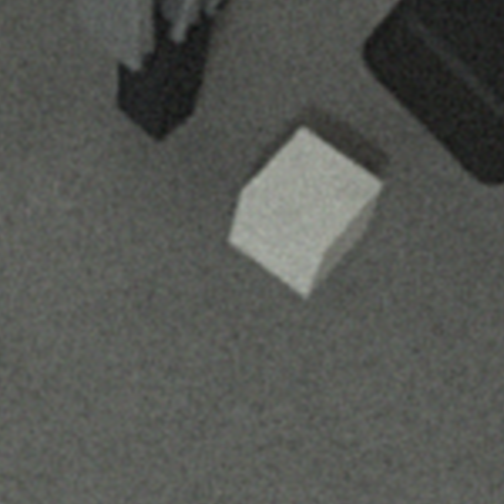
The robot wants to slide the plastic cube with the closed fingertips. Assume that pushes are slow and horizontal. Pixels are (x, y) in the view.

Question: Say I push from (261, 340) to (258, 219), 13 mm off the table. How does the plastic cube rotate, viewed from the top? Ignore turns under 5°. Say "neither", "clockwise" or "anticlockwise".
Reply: clockwise

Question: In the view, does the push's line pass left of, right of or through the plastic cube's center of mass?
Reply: Left of it

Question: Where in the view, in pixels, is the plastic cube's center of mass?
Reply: (304, 213)

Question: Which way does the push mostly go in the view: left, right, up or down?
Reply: up
